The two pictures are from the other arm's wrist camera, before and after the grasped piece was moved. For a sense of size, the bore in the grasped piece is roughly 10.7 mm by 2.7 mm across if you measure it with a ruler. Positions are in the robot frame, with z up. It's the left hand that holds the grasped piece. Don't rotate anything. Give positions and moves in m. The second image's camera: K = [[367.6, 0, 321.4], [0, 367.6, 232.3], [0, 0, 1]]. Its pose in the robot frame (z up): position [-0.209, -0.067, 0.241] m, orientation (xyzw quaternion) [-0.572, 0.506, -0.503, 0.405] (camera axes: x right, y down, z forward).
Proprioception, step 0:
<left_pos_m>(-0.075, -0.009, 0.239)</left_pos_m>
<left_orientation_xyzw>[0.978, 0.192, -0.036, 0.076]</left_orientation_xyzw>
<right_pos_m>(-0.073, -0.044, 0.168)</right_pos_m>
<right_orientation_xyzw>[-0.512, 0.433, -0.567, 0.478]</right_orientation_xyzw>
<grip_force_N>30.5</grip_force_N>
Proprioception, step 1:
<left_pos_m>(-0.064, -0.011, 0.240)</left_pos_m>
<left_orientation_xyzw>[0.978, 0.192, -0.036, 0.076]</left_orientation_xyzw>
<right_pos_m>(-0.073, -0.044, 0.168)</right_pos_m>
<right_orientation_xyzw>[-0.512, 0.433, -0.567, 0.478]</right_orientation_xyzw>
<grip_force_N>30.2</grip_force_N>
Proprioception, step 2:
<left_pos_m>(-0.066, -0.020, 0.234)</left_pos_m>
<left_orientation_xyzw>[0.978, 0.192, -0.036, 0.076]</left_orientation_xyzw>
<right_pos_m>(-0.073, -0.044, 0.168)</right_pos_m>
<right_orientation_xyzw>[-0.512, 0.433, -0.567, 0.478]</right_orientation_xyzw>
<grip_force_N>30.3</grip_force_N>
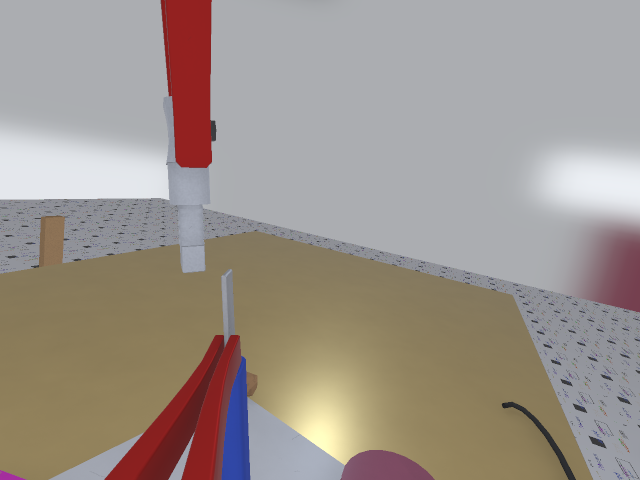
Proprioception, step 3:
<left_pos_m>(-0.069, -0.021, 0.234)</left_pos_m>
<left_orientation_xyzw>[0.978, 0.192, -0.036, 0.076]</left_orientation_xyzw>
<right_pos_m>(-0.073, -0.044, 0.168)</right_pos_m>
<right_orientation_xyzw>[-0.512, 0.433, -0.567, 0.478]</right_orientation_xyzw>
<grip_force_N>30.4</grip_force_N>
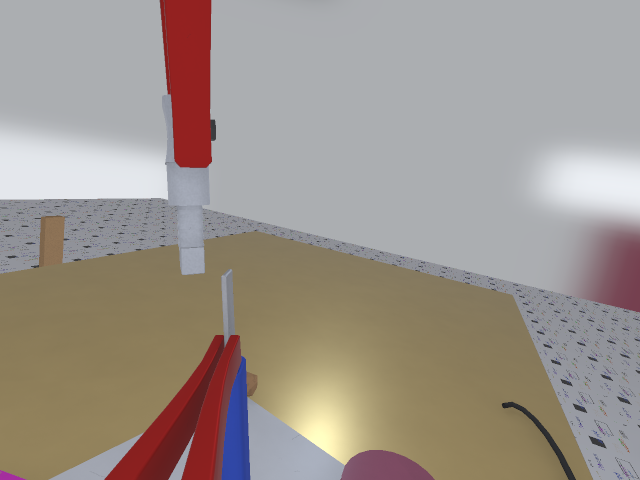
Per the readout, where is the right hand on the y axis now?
-0.044 m
